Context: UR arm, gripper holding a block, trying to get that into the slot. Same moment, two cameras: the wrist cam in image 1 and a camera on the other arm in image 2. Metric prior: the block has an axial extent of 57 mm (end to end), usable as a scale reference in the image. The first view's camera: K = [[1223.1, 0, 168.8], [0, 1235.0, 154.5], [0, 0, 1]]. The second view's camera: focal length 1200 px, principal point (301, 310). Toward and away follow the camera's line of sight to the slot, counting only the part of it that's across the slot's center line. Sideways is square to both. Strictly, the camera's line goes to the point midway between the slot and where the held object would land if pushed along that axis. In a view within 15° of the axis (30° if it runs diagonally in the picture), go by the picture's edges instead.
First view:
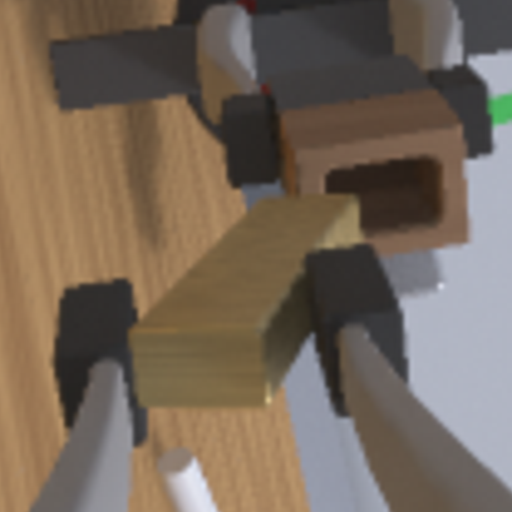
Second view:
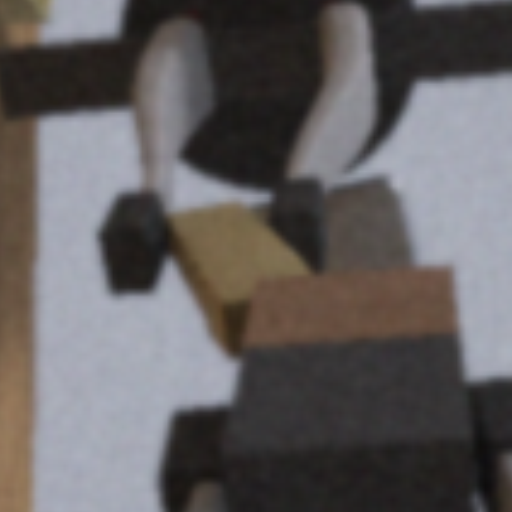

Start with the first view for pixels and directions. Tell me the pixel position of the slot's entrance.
(383, 197)
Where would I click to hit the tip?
(310, 224)
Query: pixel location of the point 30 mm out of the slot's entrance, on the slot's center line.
(429, 288)
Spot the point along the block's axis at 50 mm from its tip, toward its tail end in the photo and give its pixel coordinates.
(215, 345)
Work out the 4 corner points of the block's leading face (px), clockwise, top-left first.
(260, 199), (354, 194), (360, 249), (266, 252)
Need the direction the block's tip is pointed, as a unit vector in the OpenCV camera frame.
[0.31, -0.20, 0.93]
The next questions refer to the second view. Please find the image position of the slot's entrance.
(360, 335)
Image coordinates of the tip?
(274, 322)
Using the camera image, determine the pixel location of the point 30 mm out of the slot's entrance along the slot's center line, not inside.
(363, 237)
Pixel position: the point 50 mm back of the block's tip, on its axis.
(213, 238)
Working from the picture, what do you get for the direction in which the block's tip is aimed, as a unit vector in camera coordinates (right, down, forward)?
[0.23, 0.28, -0.93]
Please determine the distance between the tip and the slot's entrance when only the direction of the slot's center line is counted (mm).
4 mm
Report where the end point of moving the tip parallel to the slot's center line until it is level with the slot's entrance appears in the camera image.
(272, 336)
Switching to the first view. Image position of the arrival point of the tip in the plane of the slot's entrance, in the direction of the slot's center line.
(306, 214)
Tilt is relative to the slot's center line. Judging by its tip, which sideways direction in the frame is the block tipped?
Right
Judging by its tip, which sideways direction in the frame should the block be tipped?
Left
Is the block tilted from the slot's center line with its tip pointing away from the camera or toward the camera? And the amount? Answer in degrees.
Away, 15 degrees
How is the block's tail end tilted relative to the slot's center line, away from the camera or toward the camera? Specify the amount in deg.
Toward, 15 degrees
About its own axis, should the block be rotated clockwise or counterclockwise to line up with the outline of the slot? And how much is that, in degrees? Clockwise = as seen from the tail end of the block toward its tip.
0 degrees
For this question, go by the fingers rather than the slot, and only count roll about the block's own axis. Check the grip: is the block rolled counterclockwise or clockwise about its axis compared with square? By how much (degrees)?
Clockwise, 2 degrees
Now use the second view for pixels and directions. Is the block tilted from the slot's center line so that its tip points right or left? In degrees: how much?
Right, 16 degrees
